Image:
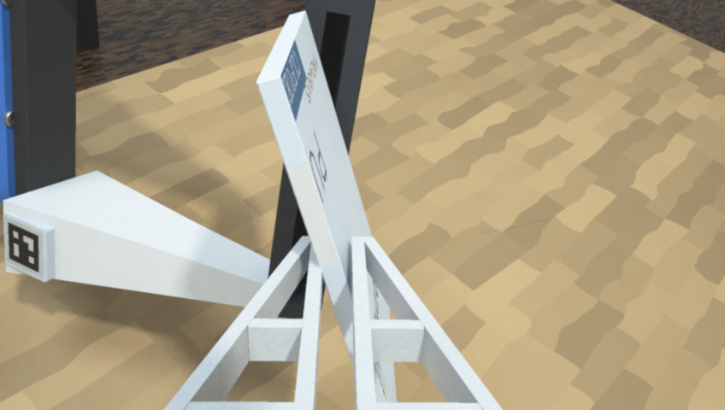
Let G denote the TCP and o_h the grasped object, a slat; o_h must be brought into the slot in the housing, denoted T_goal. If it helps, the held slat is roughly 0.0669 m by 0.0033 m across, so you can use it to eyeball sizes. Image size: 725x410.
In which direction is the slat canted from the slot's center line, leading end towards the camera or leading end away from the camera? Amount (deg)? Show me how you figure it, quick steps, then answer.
If it were straight, the slat would be seen about 20° from end-on
It's seen about 23° from end-on
Its rear end leans 23 - 20 = 3° away from the camera, so its leading end points towards the camera
=> towards, 3°

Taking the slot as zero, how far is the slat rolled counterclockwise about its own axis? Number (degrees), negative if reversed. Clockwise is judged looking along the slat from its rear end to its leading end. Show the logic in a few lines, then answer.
Across its leading end, its midline runs from (336,167) to (350,164)
Matched to the slot, that would run from (335,164) to (351,167)
So it's rolled about 25° counterclockwise
=> 25

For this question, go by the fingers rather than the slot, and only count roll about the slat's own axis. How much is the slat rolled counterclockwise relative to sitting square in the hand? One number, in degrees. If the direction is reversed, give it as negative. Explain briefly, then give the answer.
Across its leading end, its midline runs from (336,167) to (350,164)
Square in the fingers, that would run from (335,165) to (351,166)
So it's rolled about 16° counterclockwise
=> 16

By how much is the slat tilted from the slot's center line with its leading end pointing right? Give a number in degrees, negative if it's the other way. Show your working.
Leading end at (343,165)
30 mm back along its center line: (340,231)
If it were straight, that would be at (342,224)
The difference has a component of 1.7 px left
At about 5.7 px/mm, that's 1.7 / 5.7 = 0.3 mm
Its rear end leans asin(0.3 / 30) = 1° that way, so its leading end points right
=> 1

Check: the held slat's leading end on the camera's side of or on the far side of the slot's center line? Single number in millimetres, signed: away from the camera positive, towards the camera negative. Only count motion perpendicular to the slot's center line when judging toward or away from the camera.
-2.5

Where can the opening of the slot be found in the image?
(313,172)

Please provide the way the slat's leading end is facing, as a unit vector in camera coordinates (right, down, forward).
[-0.01, -0.44, 0.90]

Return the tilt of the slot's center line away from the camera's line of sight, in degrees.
21°

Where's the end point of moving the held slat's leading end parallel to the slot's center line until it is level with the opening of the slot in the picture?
(343,163)

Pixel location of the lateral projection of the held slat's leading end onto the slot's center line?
(313,174)
